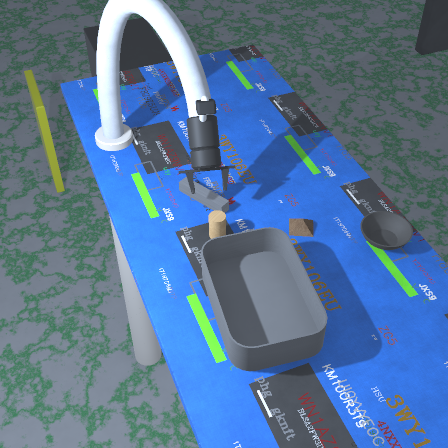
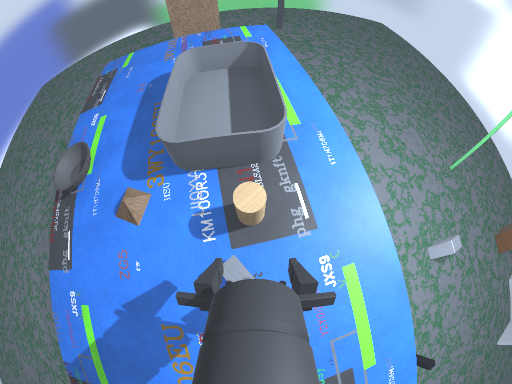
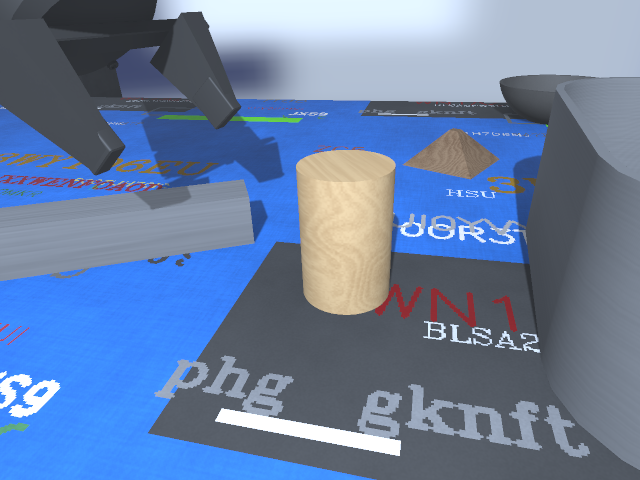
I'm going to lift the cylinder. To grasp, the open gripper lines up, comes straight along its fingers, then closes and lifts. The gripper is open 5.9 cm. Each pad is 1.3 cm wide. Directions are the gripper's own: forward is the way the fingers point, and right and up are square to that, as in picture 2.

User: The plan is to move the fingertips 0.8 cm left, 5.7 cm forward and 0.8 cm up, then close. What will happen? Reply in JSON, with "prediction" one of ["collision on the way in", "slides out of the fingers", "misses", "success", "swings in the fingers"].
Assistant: {"prediction": "misses"}

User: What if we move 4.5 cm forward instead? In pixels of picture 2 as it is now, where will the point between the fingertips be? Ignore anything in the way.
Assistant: (255, 240)

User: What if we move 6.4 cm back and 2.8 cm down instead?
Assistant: (255, 342)

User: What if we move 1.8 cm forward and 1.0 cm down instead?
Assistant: (255, 263)

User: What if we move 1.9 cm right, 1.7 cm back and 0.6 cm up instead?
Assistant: (279, 272)
